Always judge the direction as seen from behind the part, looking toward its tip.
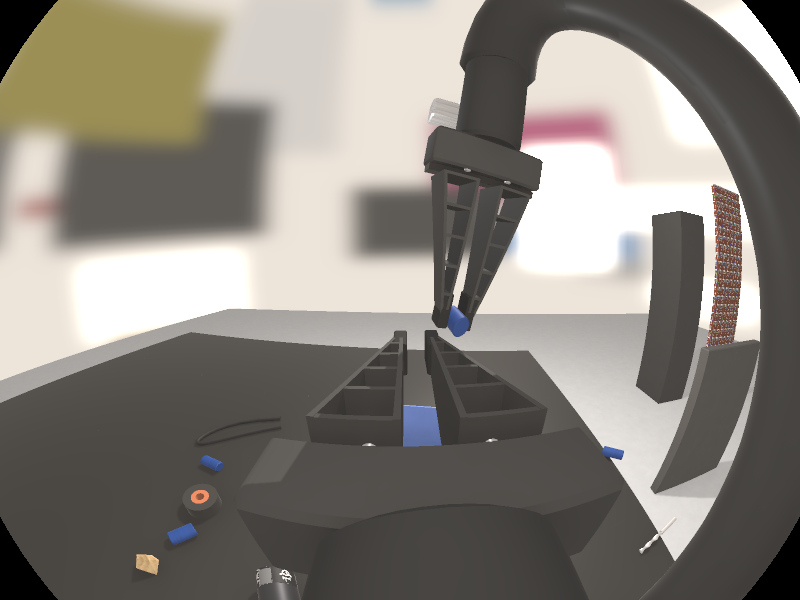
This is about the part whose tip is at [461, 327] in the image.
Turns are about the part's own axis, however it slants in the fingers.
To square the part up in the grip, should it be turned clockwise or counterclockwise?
clockwise
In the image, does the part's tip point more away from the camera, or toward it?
toward
